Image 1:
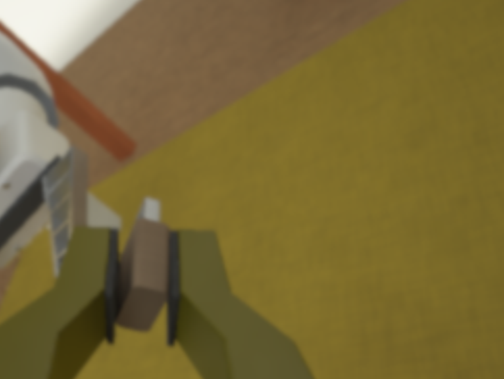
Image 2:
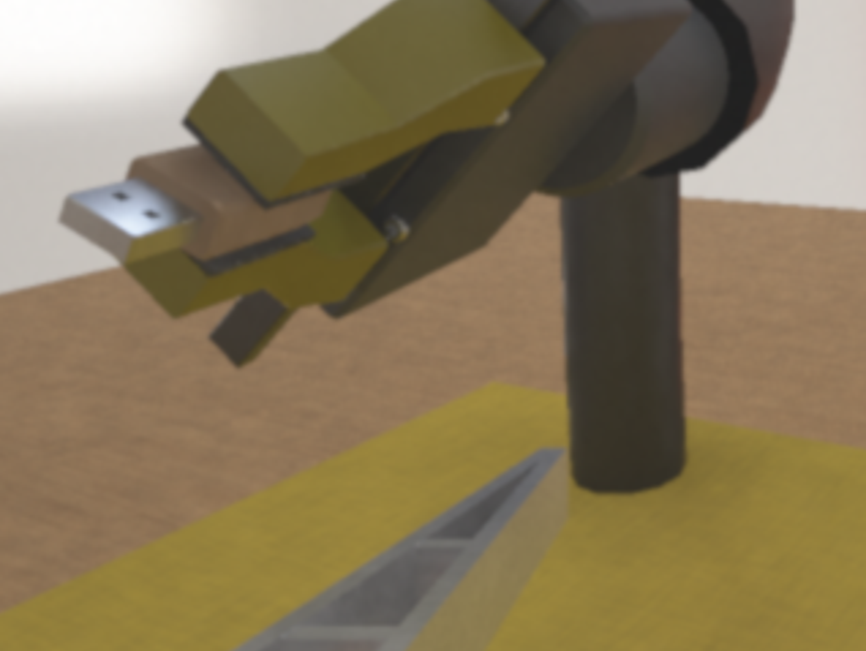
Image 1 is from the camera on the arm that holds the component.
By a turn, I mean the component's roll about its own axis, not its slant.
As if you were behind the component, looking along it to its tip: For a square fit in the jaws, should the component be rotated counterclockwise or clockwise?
counterclockwise
